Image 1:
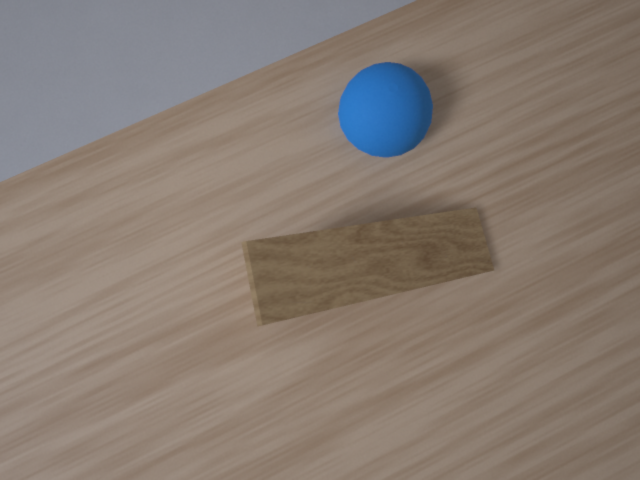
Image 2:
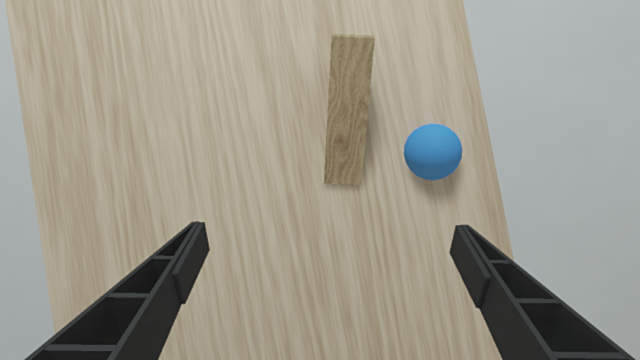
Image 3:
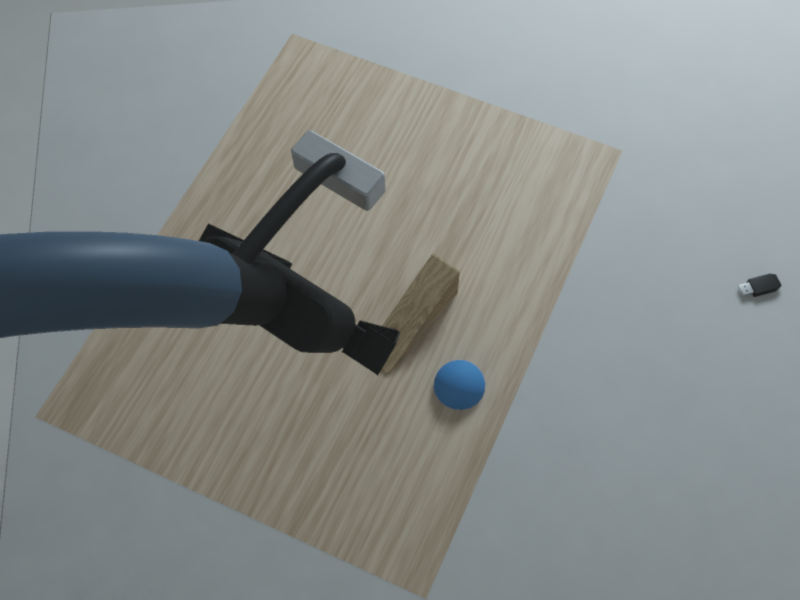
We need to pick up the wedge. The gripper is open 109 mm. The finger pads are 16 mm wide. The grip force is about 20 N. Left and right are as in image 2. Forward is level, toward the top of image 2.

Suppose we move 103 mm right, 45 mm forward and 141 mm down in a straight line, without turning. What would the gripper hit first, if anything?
Nothing
